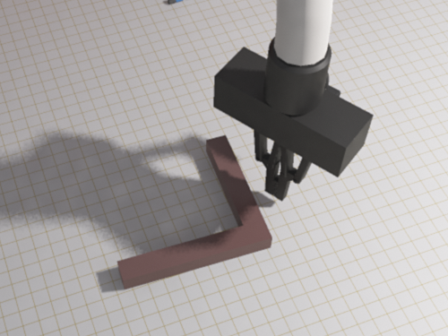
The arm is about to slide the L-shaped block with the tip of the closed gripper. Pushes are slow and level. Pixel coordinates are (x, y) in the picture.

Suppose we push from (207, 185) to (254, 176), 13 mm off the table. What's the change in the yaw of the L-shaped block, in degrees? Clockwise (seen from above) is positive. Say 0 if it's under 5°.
19
